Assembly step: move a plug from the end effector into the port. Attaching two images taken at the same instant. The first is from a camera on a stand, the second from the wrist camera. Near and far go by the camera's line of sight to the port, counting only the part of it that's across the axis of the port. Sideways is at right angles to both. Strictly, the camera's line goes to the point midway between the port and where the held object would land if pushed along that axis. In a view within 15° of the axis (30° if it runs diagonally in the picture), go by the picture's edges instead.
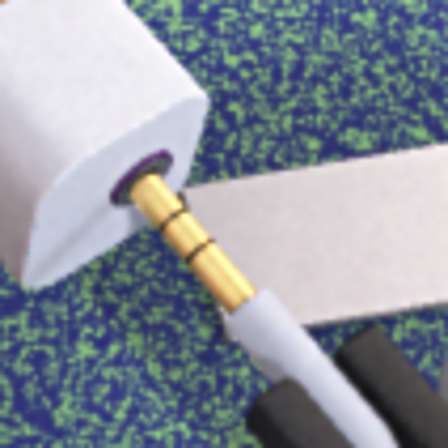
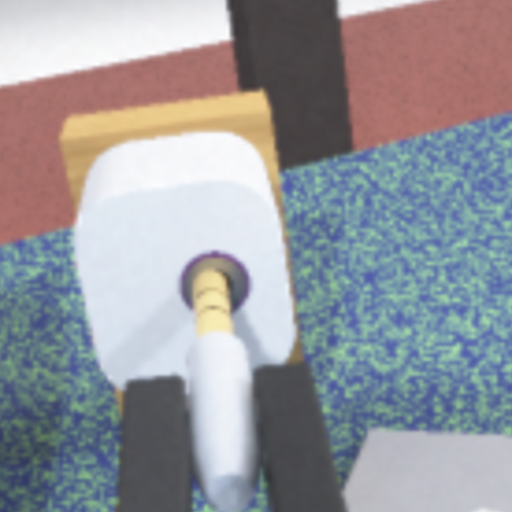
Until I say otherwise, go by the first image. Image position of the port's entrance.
(143, 181)

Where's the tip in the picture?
(140, 182)

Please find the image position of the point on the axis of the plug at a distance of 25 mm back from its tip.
(229, 287)

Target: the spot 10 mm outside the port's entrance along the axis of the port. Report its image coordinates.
(178, 221)

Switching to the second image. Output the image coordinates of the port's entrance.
(215, 286)

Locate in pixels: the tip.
(209, 283)

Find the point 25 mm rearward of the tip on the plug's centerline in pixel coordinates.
(215, 344)

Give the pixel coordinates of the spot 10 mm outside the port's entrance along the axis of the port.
(217, 307)

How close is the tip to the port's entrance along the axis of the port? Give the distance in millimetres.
0 mm

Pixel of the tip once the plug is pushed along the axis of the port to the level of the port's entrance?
(209, 283)

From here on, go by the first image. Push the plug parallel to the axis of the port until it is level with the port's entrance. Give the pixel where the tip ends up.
(139, 181)

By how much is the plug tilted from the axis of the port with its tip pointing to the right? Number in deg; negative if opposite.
1

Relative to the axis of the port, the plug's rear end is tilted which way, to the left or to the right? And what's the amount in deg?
left, 1°

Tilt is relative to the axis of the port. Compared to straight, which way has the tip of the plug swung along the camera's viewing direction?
Toward the camera

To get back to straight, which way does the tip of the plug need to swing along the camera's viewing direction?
Away from the camera

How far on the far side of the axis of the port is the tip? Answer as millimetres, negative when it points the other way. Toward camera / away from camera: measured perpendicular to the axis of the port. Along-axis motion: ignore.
-1

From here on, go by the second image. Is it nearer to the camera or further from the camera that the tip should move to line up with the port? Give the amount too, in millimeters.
further, 1 mm

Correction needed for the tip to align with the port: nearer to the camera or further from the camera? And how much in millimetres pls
further, 1 mm
